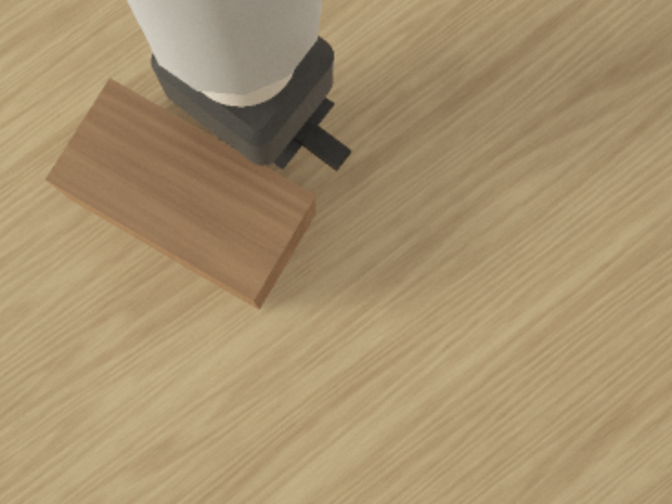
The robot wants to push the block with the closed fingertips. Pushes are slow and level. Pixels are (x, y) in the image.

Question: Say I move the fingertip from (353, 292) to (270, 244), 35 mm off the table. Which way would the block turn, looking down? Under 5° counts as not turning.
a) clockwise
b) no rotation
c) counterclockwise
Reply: b
